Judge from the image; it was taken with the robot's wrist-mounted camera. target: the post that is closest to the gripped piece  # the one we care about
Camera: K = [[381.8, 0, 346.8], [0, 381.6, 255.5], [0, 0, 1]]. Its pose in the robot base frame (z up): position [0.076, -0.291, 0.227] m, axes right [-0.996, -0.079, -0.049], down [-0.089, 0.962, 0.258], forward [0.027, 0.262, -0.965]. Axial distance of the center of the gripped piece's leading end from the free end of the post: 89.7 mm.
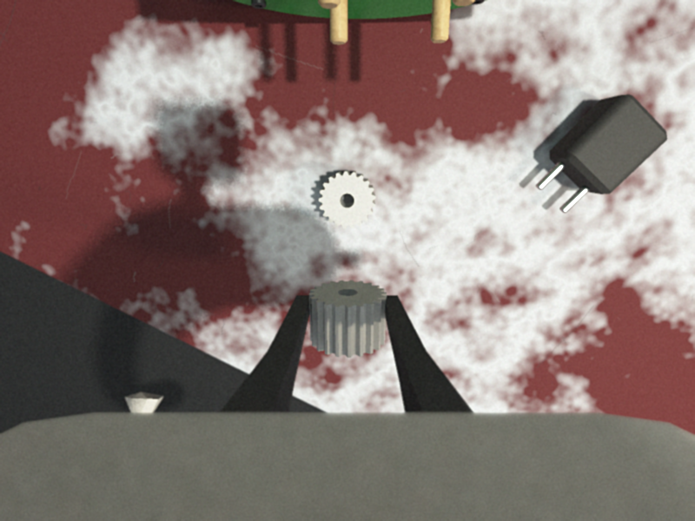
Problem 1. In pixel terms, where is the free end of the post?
[338, 42]
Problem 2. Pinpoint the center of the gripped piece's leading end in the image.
[347, 292]
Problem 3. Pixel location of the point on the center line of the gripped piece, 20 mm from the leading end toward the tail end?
[347, 338]
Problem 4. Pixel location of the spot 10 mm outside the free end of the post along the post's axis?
[338, 74]
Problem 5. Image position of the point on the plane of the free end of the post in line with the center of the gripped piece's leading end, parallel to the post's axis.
[347, 42]
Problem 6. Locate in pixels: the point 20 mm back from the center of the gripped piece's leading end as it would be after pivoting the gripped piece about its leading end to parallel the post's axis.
[347, 338]
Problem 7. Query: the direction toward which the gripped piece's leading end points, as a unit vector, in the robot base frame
[0.08, -1.00, 0.00]
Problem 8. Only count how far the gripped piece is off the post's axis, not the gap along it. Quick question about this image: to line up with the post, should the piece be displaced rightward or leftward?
It should be displaced leftward.
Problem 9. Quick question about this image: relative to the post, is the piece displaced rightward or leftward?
It's displaced rightward.
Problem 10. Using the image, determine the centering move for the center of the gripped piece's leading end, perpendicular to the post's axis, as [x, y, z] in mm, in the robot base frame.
[3.1, 0.2, -0.2]
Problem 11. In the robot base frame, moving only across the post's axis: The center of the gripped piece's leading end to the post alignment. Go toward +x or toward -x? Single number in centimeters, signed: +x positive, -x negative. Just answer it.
0.31
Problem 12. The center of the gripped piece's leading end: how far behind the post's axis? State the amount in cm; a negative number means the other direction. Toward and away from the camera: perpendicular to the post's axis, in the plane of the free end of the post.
-0.04
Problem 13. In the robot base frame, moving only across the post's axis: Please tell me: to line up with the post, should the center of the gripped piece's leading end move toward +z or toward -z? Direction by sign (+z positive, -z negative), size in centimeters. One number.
-0.02
